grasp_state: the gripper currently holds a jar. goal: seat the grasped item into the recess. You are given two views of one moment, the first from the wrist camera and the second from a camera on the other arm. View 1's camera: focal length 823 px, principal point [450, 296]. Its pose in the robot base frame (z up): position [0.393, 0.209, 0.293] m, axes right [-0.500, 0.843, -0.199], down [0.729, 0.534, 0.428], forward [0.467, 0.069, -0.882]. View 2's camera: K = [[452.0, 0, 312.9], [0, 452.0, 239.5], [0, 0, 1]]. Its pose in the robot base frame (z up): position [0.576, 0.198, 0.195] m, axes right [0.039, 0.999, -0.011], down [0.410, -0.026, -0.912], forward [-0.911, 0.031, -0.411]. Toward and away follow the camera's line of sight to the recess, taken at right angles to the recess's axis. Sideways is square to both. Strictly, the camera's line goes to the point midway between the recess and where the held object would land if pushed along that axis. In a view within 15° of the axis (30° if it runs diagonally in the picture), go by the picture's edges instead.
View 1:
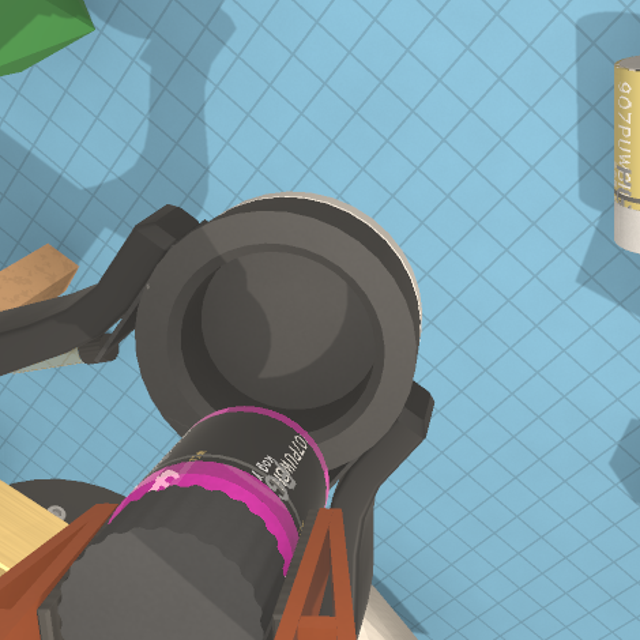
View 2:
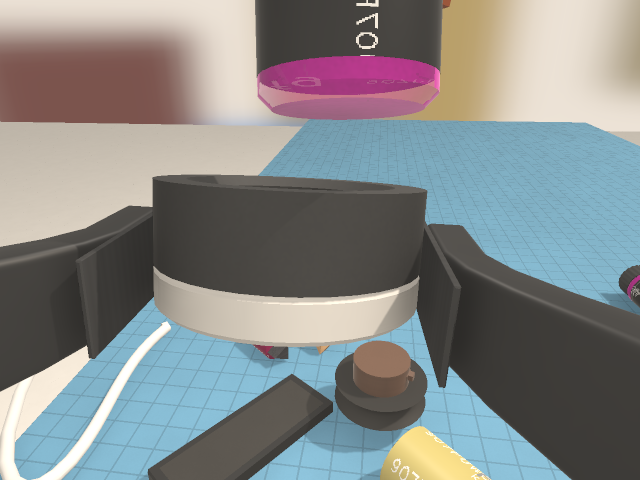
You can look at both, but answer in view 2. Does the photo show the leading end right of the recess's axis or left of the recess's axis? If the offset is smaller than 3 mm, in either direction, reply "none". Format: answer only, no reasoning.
Right
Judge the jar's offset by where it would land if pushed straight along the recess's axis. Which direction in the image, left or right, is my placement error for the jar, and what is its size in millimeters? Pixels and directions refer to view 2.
Right, 9 mm
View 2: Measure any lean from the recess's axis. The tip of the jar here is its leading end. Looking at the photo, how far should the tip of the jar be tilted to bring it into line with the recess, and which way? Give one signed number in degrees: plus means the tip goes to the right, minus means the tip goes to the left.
-3°
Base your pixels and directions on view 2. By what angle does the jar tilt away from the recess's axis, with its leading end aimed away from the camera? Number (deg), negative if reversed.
-2
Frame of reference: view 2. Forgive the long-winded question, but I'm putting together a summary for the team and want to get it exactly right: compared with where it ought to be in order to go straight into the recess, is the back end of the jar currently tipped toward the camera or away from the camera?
Away
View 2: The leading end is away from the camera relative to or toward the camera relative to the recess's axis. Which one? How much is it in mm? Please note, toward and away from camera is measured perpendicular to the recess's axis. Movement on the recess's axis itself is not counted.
Toward, 17 mm
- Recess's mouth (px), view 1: [275, 350]
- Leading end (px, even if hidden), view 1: [253, 476]
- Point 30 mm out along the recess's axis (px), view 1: [232, 416]
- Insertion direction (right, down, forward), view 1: [0.01, -0.27, 0.96]
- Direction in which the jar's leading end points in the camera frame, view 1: [0.04, -0.22, 0.98]
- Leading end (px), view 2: [347, 110]
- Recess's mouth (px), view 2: [292, 182]
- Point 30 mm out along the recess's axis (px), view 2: [298, 22]
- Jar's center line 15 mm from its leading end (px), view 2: [347, 9]
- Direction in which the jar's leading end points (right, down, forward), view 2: [0.01, 0.99, 0.14]
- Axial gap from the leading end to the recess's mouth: 13 mm
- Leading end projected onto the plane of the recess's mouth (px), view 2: [342, 190]
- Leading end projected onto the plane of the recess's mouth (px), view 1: [269, 444]
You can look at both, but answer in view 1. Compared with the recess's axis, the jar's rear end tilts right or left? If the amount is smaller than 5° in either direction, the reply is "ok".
ok
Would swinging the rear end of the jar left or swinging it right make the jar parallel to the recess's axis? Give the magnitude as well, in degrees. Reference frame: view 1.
Right, 3°
